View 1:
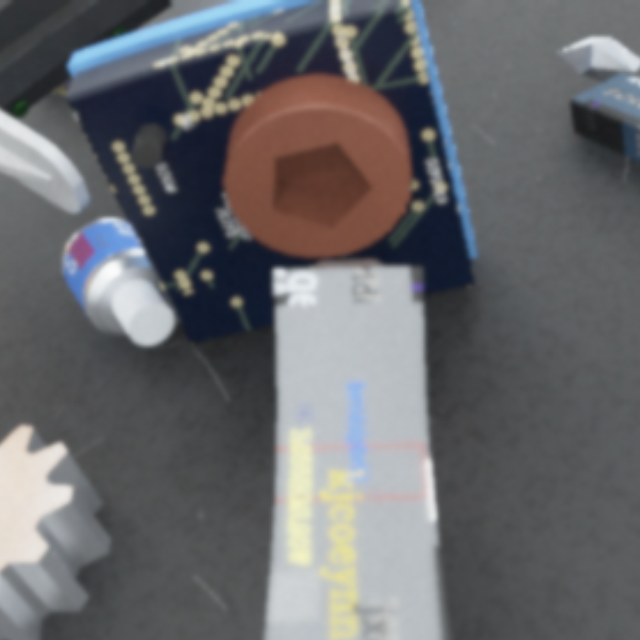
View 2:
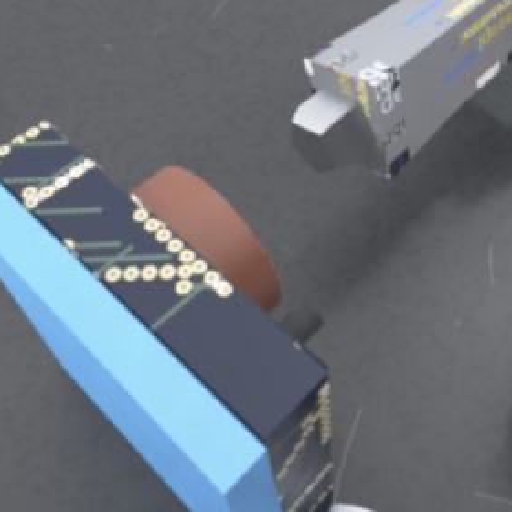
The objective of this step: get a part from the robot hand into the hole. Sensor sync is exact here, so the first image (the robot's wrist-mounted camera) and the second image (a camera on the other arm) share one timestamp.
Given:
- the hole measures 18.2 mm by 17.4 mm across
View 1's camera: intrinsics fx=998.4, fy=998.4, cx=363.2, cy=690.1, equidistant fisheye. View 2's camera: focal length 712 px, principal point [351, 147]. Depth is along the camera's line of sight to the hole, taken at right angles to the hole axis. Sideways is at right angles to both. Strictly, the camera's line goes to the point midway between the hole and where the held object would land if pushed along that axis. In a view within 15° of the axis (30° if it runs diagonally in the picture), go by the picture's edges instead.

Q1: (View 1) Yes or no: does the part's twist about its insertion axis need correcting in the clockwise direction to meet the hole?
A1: No

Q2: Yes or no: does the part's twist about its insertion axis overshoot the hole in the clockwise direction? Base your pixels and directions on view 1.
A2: Yes

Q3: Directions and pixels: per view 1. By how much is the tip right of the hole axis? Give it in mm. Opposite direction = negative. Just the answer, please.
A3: 5.0

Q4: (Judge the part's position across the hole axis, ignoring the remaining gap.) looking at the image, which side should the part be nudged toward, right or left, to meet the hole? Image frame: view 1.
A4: left

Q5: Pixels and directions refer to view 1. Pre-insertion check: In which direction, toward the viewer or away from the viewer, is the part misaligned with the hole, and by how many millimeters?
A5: Away from the viewer, 1.8 mm
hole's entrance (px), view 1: [318, 185]
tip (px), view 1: [348, 290]
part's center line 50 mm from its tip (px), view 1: [355, 542]
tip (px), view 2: [311, 149]
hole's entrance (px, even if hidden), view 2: [220, 237]
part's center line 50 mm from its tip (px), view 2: [453, 34]
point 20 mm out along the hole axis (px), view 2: [297, 174]
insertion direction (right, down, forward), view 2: [-0.67, 0.56, -0.49]
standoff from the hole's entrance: 28.4 mm
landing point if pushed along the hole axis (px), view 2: [207, 233]
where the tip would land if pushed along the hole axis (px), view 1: [346, 194]

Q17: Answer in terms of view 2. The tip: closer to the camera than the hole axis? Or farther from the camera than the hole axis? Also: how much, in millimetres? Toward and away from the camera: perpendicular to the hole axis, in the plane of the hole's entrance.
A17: farther, 4.8 mm
